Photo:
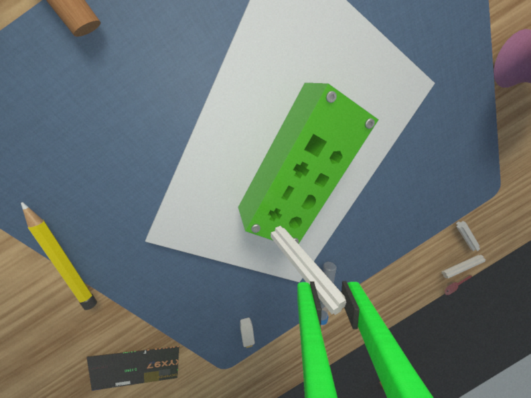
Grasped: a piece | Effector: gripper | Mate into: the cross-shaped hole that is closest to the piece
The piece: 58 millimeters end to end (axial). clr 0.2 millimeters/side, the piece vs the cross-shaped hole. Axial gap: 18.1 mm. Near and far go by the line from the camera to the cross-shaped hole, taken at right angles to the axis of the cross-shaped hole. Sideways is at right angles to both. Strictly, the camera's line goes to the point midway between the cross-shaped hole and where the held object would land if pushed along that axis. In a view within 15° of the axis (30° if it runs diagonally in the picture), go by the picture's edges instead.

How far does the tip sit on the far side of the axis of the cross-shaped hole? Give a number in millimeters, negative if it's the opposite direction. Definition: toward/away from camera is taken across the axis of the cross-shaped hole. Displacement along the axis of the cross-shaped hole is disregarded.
1.0
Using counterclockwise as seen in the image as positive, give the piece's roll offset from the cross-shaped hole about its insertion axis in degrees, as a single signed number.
29
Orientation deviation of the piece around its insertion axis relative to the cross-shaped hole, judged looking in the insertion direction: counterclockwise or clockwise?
counterclockwise
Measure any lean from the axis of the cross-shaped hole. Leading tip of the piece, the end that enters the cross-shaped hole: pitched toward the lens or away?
Toward the lens
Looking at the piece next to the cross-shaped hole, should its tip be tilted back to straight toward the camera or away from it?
Its tip should be tilted back away from the camera.
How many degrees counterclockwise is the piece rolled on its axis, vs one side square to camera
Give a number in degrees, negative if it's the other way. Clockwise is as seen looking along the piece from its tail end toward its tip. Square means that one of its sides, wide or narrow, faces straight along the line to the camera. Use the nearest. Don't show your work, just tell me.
-33
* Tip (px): x=277, y=232
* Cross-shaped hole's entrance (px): x=274, y=214
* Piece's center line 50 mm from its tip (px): x=329, y=294
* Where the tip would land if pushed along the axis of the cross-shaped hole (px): x=270, y=218
